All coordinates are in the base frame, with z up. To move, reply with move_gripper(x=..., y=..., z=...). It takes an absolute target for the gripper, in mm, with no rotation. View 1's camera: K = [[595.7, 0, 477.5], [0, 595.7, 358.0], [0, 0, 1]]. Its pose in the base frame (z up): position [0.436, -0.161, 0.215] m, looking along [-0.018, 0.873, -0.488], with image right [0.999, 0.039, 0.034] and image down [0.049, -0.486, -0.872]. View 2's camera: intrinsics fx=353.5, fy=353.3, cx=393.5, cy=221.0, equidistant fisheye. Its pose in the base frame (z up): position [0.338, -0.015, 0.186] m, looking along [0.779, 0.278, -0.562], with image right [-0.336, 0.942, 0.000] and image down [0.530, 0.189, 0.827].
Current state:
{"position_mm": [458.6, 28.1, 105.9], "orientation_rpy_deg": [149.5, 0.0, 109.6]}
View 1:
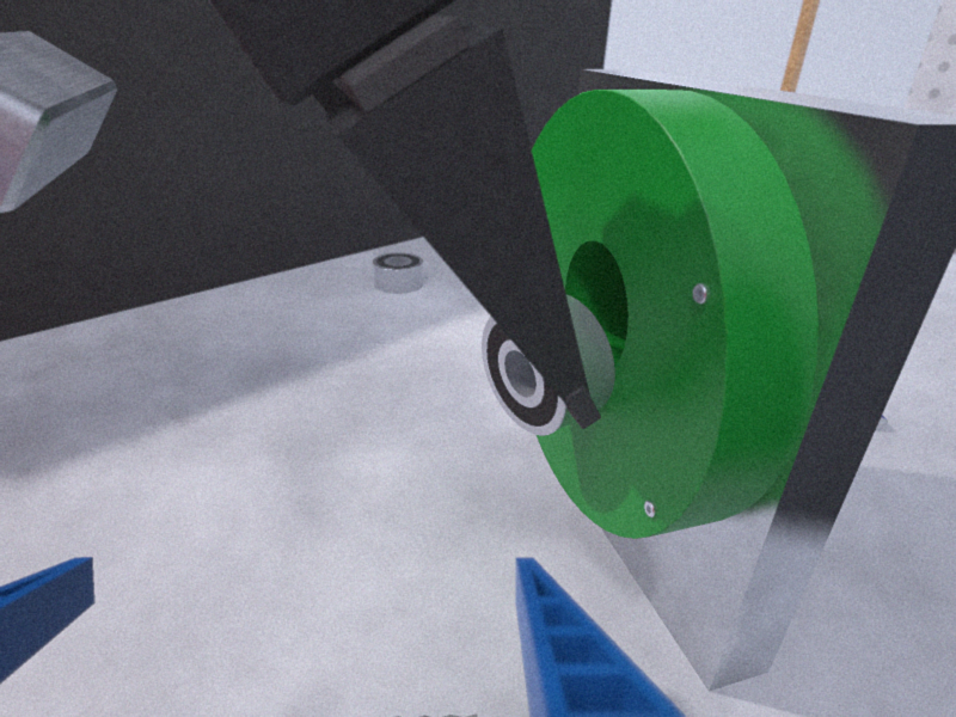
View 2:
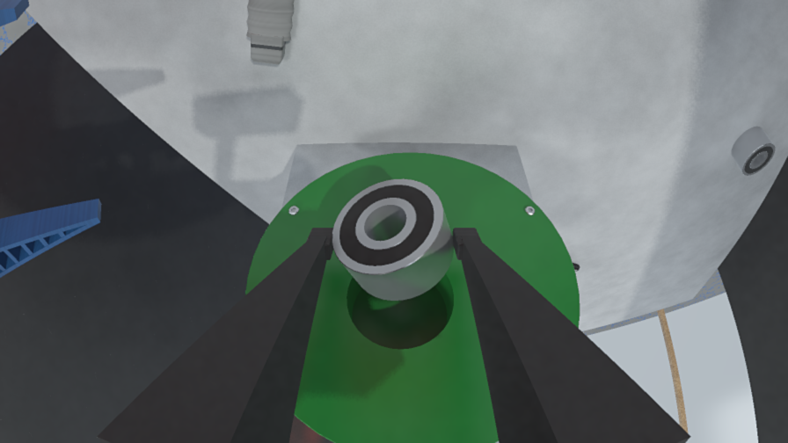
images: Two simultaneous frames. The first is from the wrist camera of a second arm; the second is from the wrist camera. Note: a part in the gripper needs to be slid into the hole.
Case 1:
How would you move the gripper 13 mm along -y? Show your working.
Now at [458.6, 28.1, 105.9]
Move by [0.0, -13.0, 0.0]
x: 458.6 + 0.0 = 458.6
y: 28.1 - 13.0 = 15.1
z: 105.9 + 0.0 = 105.9
So: move_gripper(x=458.6, y=15.1, z=105.9)
